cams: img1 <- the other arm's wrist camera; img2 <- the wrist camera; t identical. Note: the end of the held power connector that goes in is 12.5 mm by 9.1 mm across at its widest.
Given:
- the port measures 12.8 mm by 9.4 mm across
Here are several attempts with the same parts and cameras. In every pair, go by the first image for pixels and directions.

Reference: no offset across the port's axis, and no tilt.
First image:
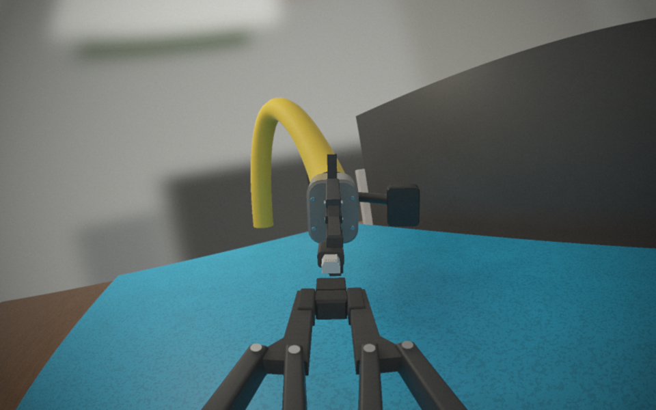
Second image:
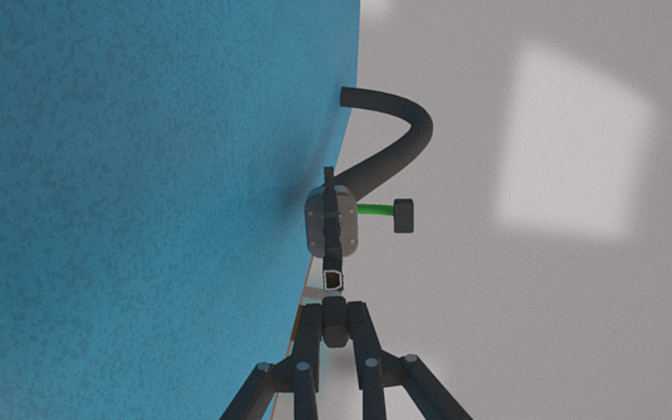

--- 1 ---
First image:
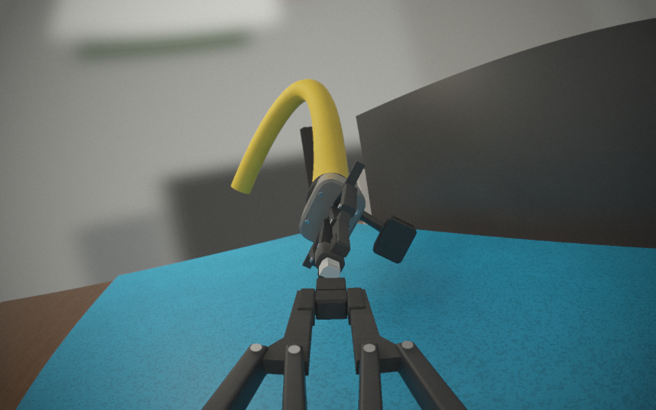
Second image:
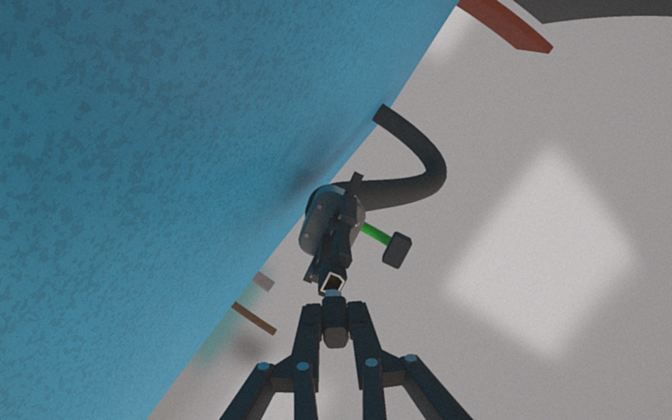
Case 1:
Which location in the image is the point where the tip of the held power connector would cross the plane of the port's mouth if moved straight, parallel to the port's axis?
[331, 287]

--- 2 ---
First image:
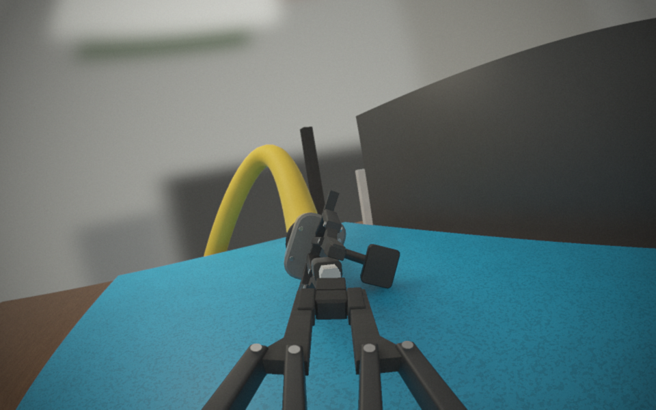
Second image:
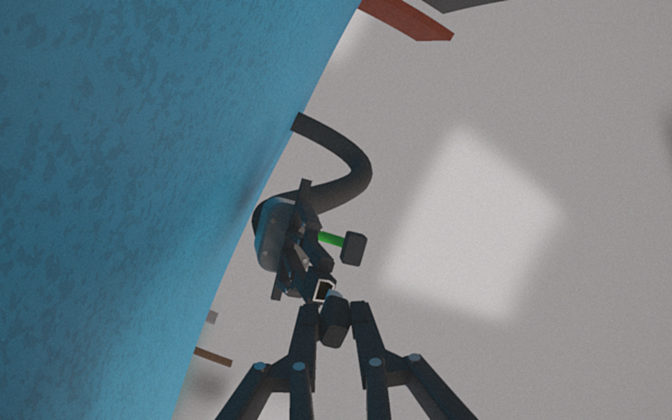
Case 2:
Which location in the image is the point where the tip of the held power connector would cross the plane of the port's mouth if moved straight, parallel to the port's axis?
[331, 284]

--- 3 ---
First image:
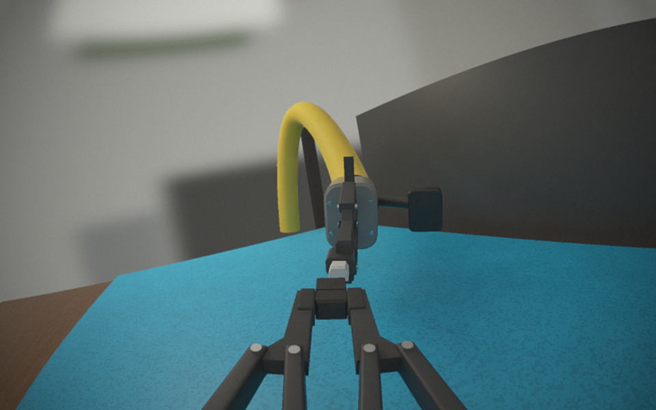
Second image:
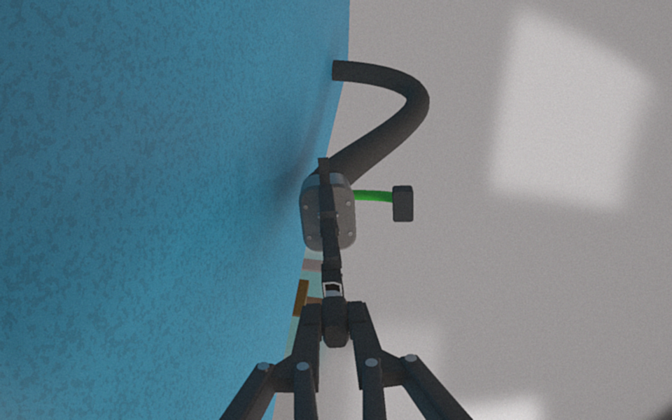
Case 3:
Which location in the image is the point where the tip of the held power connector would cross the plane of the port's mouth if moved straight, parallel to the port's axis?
[338, 286]
